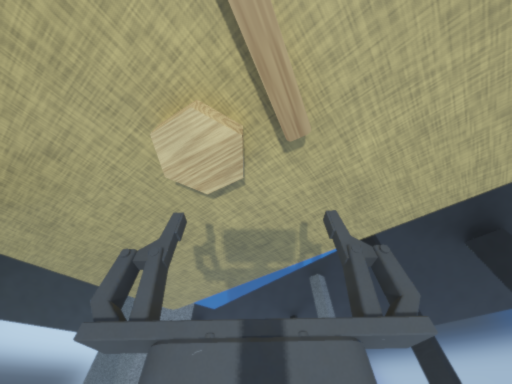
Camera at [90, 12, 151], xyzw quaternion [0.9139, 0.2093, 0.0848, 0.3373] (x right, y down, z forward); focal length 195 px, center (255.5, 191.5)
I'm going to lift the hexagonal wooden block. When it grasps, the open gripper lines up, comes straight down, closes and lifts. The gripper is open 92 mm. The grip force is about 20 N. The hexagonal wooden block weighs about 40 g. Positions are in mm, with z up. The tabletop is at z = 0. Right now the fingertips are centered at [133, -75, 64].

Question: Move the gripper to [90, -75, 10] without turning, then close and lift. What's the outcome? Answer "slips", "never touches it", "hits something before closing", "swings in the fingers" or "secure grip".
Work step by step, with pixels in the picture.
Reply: Open fingertips: [149, 152] and [263, 150]
Their height above the table: 10 mm
Way in: clear.
The fingers overlap it by 8 mm from their tips.
Width at the pads: 65 mm
Once gripped, the pads press on it head-on.
Weight: about 40 g
Center of mass: [202, 152], 2 mm horizontally from the middle of where it's gripped
The pads can hold that.
Answer: secure grip

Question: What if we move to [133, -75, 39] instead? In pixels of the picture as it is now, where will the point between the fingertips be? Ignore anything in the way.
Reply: [254, 191]

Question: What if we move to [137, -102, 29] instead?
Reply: [245, 207]
